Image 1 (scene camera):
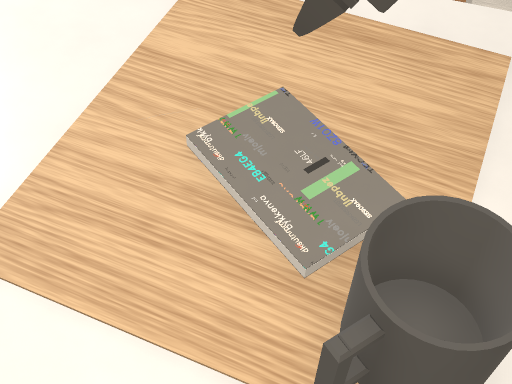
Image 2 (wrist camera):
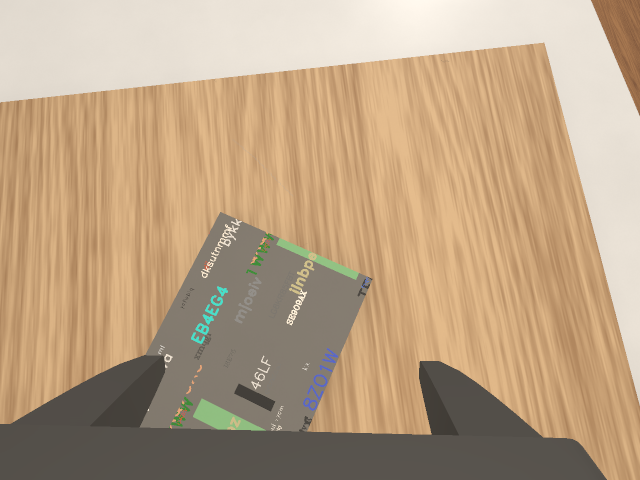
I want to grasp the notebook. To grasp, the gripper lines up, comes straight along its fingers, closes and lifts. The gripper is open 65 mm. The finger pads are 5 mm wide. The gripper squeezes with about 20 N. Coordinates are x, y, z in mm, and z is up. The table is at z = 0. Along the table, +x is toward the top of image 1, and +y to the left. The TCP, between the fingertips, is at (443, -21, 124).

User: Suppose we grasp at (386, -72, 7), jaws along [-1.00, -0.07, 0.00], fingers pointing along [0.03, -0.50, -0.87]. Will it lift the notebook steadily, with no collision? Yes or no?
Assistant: No
